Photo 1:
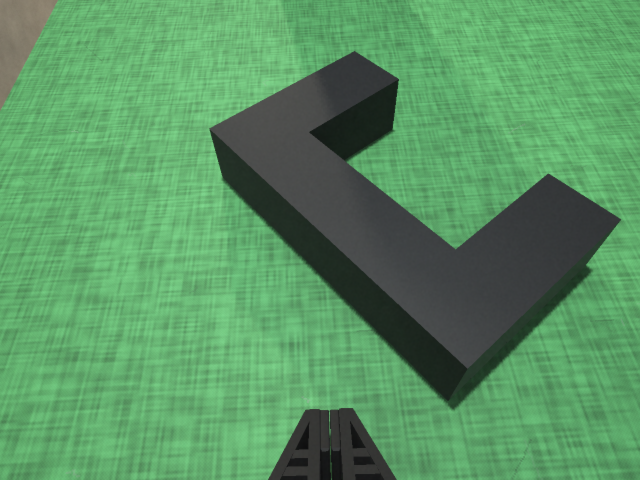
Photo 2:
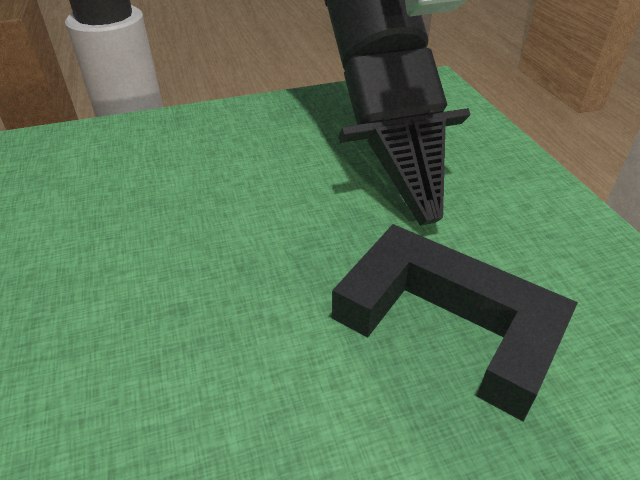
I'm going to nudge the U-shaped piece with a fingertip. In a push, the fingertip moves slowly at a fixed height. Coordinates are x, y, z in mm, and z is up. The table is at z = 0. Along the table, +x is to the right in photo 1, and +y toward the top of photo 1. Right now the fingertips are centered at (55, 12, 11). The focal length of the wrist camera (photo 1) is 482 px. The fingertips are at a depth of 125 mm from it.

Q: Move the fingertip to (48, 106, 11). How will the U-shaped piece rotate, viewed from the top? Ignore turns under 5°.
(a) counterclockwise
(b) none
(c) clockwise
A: c
